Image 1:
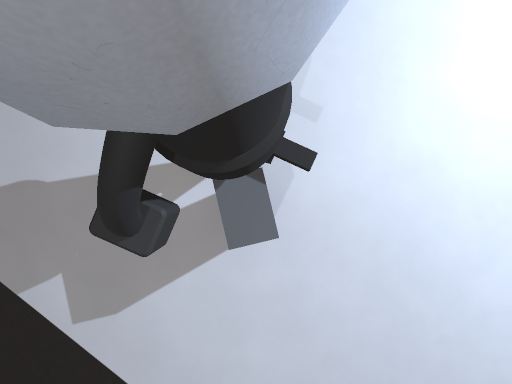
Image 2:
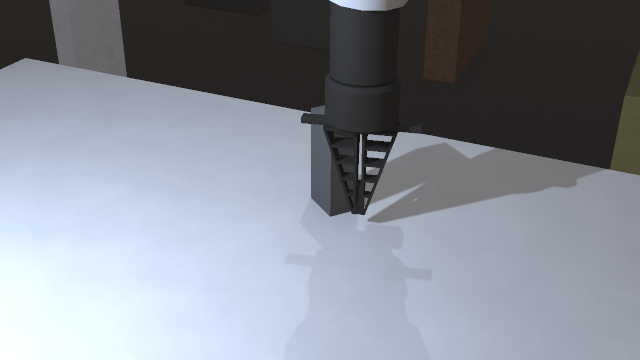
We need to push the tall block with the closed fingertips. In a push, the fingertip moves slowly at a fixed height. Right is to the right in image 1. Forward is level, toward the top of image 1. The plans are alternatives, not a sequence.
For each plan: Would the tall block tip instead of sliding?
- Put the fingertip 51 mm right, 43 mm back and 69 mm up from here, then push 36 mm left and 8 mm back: Yes
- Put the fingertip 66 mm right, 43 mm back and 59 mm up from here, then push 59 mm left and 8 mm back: Yes
